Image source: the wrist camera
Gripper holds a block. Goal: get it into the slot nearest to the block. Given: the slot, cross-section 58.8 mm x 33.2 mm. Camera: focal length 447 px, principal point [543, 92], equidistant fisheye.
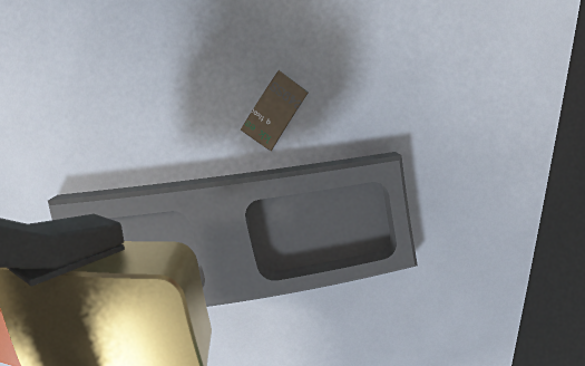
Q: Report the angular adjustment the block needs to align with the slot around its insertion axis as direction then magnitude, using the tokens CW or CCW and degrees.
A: CCW 6

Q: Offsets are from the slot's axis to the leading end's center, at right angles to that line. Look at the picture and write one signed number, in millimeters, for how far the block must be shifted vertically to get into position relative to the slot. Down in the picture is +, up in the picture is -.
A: +8.9 mm

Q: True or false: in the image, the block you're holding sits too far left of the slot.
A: False
